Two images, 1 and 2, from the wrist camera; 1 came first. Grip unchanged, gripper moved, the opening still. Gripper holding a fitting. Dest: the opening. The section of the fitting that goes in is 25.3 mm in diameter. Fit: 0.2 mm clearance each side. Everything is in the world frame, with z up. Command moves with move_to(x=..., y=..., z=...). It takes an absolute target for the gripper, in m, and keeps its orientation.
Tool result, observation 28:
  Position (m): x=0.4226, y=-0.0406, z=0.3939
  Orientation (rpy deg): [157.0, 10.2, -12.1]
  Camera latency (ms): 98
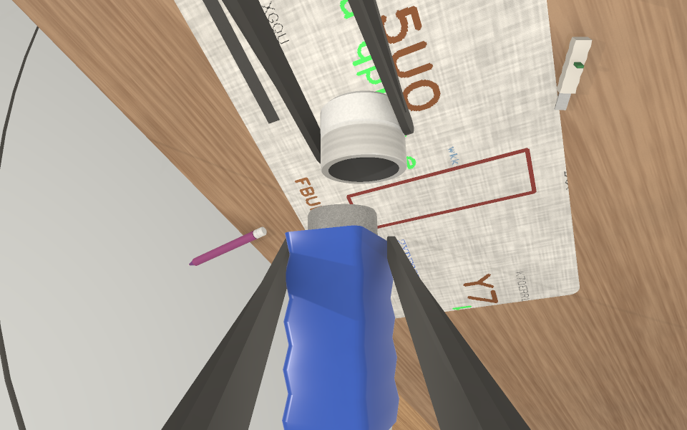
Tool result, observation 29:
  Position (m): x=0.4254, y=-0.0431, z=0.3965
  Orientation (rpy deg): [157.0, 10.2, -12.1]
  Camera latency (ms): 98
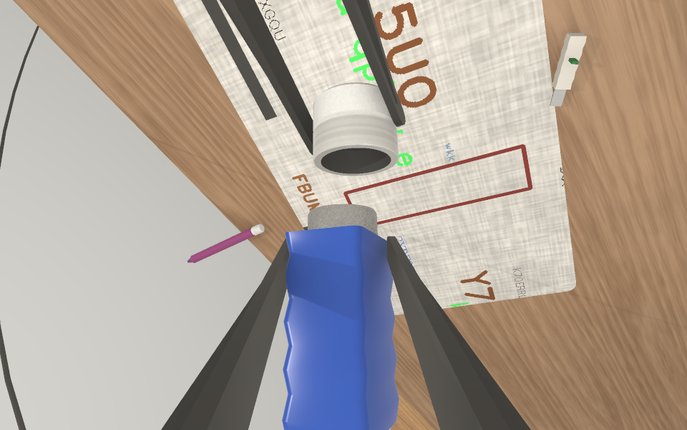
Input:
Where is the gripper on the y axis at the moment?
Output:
-0.0431
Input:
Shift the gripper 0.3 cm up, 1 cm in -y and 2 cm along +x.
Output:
move_to(x=0.4454, y=-0.0531, z=0.3995)
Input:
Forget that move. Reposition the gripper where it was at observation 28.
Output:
move_to(x=0.4226, y=-0.0406, z=0.3939)
